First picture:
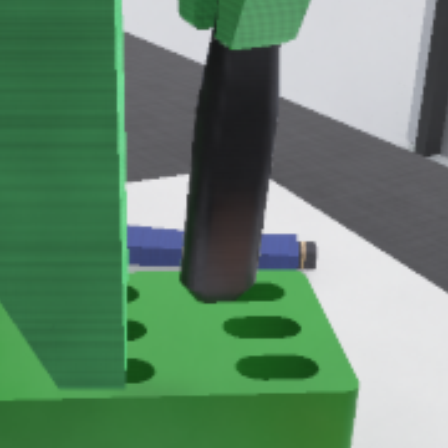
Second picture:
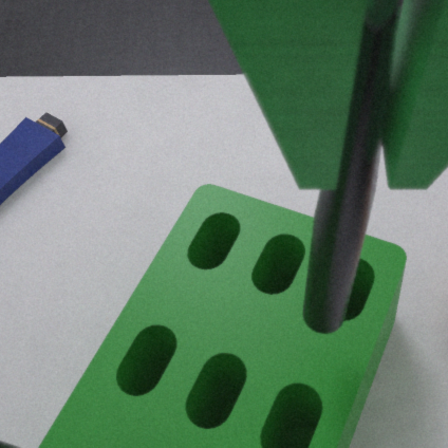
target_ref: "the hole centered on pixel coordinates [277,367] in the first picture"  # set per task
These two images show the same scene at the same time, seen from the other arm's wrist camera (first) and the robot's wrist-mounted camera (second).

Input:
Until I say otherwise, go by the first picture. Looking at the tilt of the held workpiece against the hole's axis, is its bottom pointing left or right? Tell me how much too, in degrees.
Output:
left, 2.8 degrees

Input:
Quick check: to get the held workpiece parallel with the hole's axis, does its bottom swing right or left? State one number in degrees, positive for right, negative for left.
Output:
2.8

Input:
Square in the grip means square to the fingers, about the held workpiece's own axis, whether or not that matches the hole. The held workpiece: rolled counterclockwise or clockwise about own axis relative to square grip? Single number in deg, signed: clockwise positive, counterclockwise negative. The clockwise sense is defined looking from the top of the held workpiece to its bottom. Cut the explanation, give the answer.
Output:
16.1

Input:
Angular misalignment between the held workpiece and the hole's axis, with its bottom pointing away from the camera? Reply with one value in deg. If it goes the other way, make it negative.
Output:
4.1

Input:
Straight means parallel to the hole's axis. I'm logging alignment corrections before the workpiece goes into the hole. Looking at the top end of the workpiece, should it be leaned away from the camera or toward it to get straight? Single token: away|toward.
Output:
away

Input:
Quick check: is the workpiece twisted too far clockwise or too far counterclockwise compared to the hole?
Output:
counterclockwise

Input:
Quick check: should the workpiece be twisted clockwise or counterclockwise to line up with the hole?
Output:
clockwise

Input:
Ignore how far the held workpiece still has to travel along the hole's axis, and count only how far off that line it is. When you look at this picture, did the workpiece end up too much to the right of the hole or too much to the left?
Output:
left

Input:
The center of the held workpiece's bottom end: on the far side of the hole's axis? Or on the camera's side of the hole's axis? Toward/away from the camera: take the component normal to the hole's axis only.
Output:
camera's side

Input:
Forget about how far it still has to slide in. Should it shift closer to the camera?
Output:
No
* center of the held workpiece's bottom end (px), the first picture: [215, 296]
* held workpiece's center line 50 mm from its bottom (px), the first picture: [243, 60]
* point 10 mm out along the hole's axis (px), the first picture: [281, 326]
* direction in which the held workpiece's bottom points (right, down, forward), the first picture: [-0.07, 0.82, 0.57]
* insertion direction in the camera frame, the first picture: [-0.03, 0.86, 0.51]
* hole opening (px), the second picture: [347, 287]
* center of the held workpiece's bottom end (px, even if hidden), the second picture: [326, 306]
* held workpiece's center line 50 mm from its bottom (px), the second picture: [352, 165]
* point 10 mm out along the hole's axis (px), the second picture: [348, 268]
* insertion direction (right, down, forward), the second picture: [0.09, 0.58, 0.81]
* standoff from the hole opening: 17.2 mm
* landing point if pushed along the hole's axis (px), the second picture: [326, 338]
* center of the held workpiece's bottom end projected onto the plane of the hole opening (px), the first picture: [211, 368]
